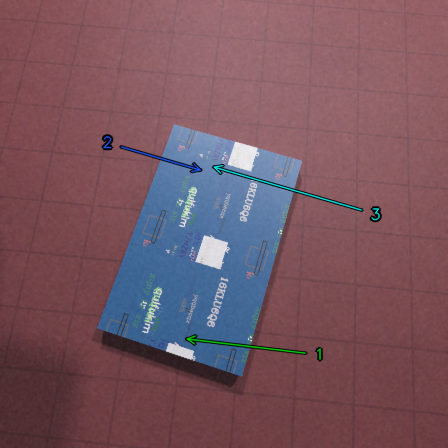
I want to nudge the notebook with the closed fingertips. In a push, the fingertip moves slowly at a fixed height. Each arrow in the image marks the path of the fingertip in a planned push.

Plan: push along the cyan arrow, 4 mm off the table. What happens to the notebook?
It slides, and turns counterclockwise by about 35° (seen from above).

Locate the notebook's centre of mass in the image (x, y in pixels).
(205, 241)
